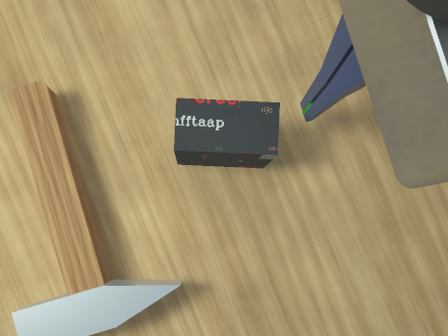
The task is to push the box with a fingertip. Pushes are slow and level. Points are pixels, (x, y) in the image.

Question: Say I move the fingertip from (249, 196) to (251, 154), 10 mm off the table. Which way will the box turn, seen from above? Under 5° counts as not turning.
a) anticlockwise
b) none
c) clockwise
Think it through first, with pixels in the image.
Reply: In the image, it goes mostly up.
The center of mass is at (223, 136). Projected to the push's height, it's at (222, 142).
The push's line passes right of the center of mass.
Pushing up, right of the center of mass, turns it counterclockwise.
Answer: a
